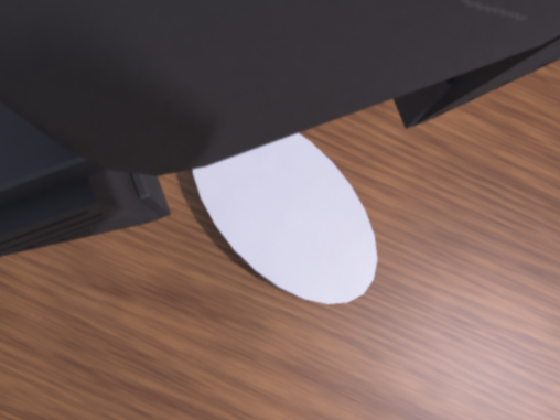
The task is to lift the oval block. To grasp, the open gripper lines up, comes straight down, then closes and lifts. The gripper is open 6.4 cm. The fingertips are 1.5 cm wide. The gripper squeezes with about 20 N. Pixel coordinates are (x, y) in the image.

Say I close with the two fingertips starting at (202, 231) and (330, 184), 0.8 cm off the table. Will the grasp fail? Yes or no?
Yes
